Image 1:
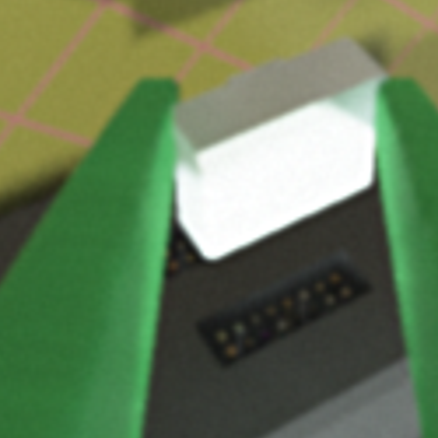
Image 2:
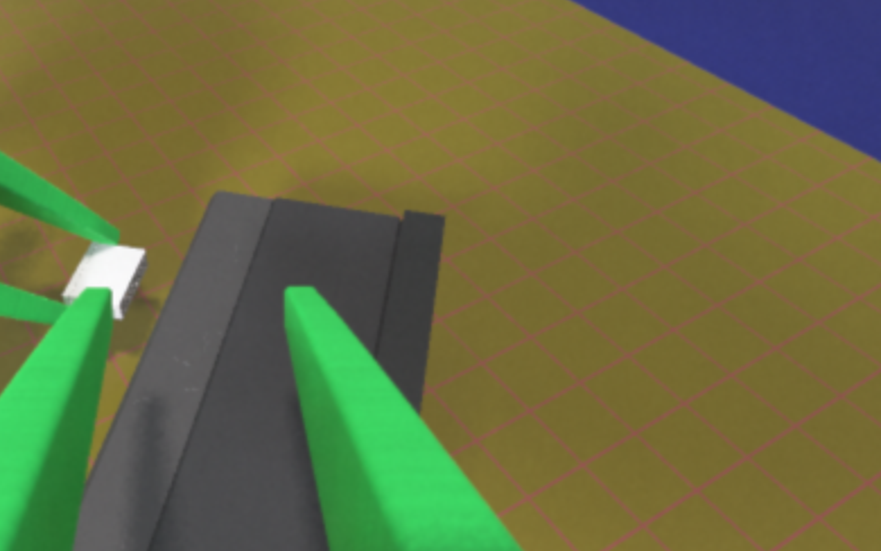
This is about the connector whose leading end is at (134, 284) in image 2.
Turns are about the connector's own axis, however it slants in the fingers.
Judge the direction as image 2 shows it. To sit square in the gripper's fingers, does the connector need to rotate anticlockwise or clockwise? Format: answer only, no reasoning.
Anticlockwise
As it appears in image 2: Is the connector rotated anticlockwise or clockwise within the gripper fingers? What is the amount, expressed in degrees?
32° clockwise
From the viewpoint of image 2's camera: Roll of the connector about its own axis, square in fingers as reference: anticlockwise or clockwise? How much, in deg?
32° clockwise
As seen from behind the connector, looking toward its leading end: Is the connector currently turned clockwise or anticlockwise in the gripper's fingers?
Anticlockwise
